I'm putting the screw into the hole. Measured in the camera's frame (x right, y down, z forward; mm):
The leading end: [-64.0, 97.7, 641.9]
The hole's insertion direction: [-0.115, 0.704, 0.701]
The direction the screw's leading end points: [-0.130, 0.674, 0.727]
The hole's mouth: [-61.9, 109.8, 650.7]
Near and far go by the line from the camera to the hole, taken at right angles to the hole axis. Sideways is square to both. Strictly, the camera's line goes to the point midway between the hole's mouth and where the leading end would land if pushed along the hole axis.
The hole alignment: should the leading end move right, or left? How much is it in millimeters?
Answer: right, 4 mm
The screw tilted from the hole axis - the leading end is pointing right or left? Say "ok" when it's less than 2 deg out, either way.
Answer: ok
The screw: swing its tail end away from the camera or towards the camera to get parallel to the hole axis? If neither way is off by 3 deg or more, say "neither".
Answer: neither
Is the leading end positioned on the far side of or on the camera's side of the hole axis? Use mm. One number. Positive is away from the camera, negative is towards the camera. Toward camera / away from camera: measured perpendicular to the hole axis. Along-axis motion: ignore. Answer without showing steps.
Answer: 2
